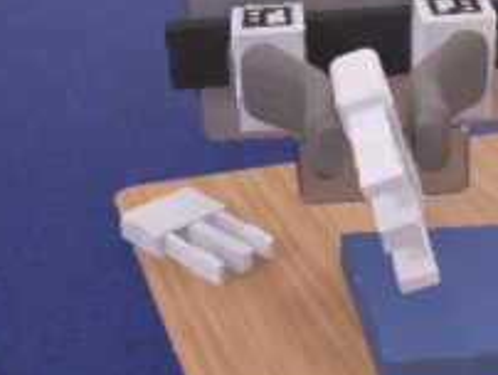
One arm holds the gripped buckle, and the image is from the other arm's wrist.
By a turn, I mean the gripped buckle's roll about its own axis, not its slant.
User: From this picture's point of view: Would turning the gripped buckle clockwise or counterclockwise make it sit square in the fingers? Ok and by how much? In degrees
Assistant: Clockwise, 17°
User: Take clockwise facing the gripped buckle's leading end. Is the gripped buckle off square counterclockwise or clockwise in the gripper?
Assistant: Counterclockwise
